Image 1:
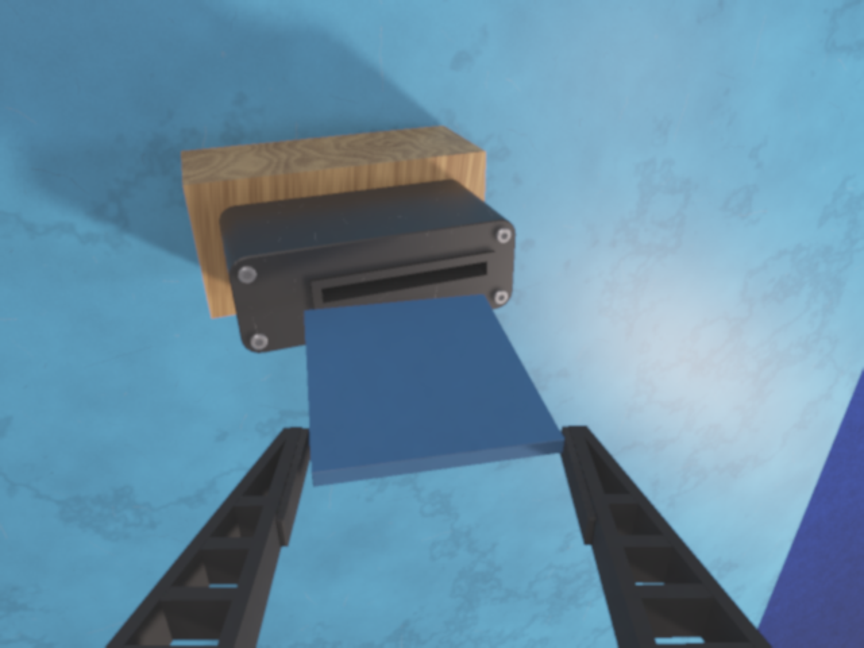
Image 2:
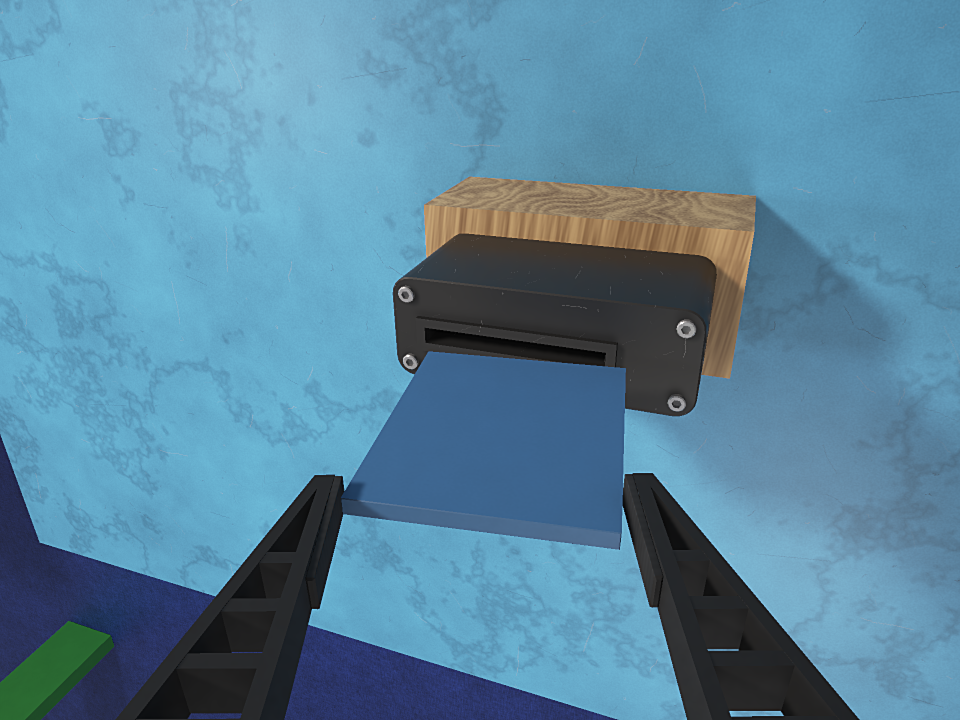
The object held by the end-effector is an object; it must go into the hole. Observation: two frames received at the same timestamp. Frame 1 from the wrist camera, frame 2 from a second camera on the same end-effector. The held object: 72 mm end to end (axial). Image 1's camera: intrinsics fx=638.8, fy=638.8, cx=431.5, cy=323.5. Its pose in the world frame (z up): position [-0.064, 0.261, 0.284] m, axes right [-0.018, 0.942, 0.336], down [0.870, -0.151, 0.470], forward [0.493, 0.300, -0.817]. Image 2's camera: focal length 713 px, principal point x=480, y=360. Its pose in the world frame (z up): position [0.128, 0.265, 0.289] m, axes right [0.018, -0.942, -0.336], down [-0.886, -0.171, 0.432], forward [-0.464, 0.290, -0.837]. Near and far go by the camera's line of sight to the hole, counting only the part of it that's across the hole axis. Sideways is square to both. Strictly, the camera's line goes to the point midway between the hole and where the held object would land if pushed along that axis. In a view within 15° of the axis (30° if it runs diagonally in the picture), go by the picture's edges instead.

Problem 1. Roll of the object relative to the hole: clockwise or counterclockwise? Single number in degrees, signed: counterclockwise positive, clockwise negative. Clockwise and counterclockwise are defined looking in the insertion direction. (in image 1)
-1

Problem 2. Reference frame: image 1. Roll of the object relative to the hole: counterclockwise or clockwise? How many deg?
1° clockwise

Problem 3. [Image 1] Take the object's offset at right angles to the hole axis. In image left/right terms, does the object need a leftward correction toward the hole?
No

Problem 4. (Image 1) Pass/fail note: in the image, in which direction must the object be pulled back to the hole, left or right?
Right
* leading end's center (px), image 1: x=396, y=307
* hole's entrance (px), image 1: x=407, y=281
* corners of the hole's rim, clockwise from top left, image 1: x=321, y=288, x=487, y=261, x=487, y=275, x=322, y=303
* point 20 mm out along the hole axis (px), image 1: x=427, y=308
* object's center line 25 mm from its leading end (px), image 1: x=408, y=350
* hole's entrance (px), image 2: x=511, y=347
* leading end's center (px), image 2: x=524, y=365
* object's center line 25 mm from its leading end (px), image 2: x=511, y=408
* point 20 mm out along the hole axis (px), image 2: x=490, y=376
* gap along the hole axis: 13 mm
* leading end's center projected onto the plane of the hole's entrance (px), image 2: x=537, y=346
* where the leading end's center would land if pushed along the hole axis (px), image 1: x=384, y=289
